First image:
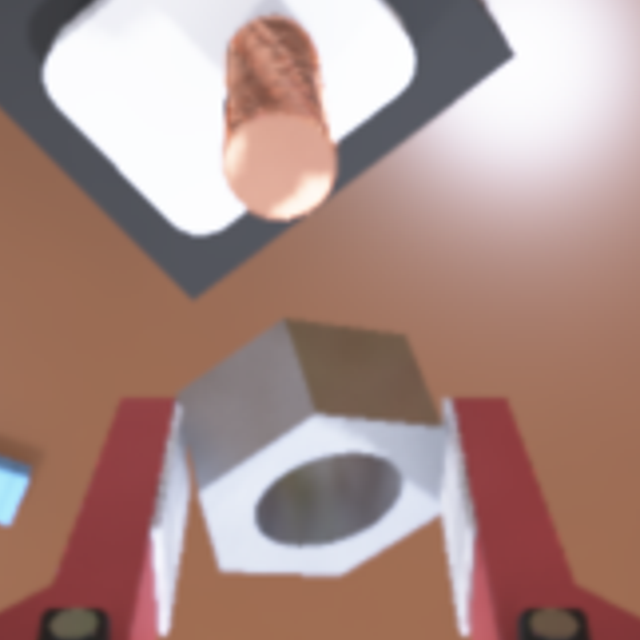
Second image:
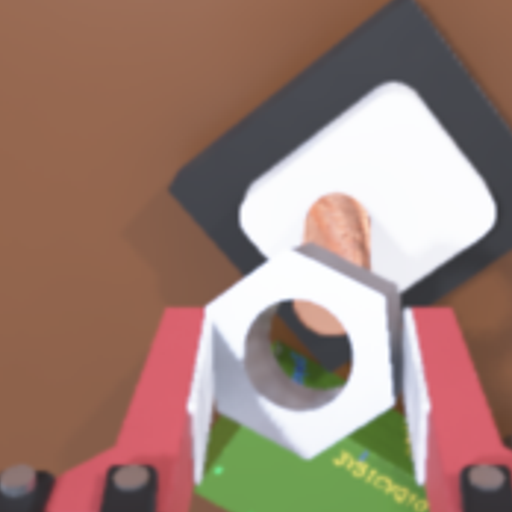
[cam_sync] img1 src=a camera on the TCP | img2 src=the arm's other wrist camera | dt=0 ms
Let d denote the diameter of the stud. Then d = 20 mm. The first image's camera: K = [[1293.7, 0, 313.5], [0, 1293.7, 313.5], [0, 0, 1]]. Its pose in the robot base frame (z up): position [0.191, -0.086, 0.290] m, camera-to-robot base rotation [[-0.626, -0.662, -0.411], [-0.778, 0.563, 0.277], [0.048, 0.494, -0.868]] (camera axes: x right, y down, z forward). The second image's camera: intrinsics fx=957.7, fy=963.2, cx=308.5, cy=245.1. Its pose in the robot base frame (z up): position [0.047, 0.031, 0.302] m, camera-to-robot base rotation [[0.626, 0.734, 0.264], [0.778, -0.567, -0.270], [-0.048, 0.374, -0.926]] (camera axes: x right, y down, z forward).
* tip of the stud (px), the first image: (279, 167)
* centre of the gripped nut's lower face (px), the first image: (298, 404)
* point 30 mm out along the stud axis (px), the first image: (284, 248)
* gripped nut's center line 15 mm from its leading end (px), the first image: (325, 489)
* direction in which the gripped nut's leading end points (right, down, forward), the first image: [-0.25, -0.70, 0.67]
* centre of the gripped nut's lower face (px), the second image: (320, 337)
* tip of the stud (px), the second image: (332, 301)
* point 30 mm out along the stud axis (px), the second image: (329, 360)
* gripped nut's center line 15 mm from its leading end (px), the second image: (300, 352)
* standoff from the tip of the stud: 48.5 mm
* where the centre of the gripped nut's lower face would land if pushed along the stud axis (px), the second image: (327, 242)
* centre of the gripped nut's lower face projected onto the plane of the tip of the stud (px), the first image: (287, 248)

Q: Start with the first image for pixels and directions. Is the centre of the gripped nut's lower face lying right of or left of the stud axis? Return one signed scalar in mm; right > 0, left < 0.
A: 0.5

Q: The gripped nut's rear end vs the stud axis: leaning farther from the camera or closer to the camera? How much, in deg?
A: farther, 17°

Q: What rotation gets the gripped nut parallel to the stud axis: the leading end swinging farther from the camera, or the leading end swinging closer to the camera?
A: farther

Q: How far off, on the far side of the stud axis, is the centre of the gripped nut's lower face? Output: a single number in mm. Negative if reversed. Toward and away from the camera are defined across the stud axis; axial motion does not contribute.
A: 15.2

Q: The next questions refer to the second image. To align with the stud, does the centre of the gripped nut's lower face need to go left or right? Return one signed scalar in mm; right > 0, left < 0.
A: 2.1

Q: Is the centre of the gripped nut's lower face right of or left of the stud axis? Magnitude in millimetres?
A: left, 2.1 mm

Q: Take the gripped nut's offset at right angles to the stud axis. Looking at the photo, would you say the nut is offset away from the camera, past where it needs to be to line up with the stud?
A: No
